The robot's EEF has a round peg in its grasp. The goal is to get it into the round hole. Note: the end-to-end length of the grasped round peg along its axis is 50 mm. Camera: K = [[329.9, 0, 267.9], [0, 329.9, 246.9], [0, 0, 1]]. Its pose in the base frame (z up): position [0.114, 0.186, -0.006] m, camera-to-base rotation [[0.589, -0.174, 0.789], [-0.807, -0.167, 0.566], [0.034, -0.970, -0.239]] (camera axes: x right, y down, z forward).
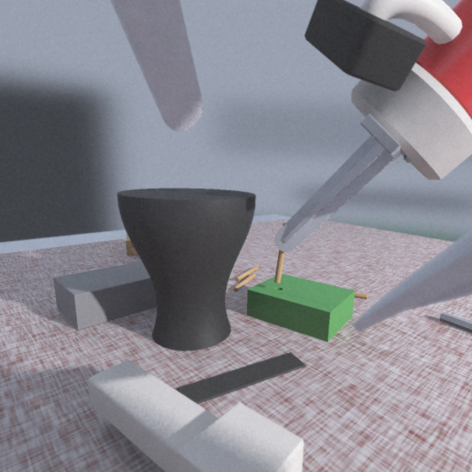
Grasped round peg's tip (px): (277, 282)
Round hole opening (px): (278, 288)
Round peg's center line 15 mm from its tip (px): (279, 265)
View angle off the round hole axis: 69°
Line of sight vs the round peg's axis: 69°
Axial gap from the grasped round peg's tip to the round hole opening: 6.9 mm
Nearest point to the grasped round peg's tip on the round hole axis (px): (279, 280)
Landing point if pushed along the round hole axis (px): (276, 290)
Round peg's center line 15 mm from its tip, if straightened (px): (277, 264)
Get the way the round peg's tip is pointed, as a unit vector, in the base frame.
[-0.04, 0.10, -0.99]
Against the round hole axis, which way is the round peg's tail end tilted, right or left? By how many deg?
6° right
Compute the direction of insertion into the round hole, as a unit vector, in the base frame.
[0.00, 0.00, -1.00]
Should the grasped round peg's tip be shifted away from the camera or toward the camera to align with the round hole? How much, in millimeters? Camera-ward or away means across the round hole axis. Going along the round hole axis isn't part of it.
Can't tell exactly from this view: somewhere between 1.0 mm away and 11.0 mm away. I'd look again from closer, or from another side.
